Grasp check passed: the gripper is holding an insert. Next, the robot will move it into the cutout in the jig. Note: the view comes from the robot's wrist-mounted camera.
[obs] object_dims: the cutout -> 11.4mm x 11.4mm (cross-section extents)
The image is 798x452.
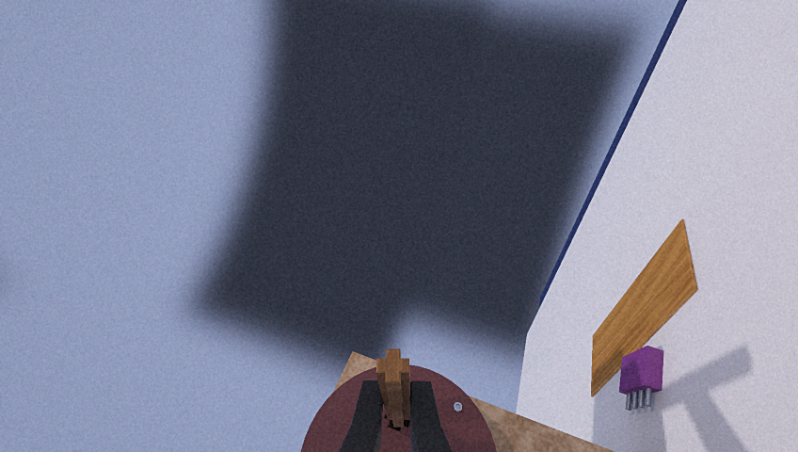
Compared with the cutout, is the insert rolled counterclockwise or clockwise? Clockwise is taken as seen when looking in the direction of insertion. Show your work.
Across its tip, its midline runs from (387, 414) to (410, 414)
Matched to the cutout, that would run from (388, 410) to (409, 418)
So it's rolled about 20° counterclockwise
So: Counterclockwise

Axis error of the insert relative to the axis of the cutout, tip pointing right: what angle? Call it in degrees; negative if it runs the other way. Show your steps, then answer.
Tip at (398, 414)
50 mm back along its center line: (395, 384)
If it were straight, that would be at (400, 375)
The difference has a component of 4.9 px left
At about 2.77 px/mm, that's 4.9 / 2.77 = 1.8 mm
Its rear end leans asin(1.8 / 50) = 2° that way, so its tip points right
So: 2

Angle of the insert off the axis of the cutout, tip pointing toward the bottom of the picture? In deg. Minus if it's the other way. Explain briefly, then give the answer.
Tip at (398, 414)
50 mm back along its center line: (395, 384)
If it were straight, that would be at (400, 375)
The difference has a component of 9.4 px toward the bottom of the picture
At about 2.82 px/mm, that's 9.4 / 2.82 = 3.3 mm
Its rear end leans asin(3.3 / 50) = 4° that way, so its tip points toward the top of the picture
So: -4

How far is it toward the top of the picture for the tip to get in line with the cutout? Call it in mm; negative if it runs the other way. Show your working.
Tip at (398, 414), cutout at (398, 416)
Gap along the axis ≈ 1.6 mm
Pushed straight in, it lands at (398, 415)
Its miss has a component of 0.7 px toward the top of the picture
Scale that way ≈ 2.33 px/mm
Offset = 0.7 / 2.33 = 0.3 mm
So: -0.3
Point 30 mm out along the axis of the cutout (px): (399, 395)
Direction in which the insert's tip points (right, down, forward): [0.02, 0.60, 0.80]
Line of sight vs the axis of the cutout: 15 degrees
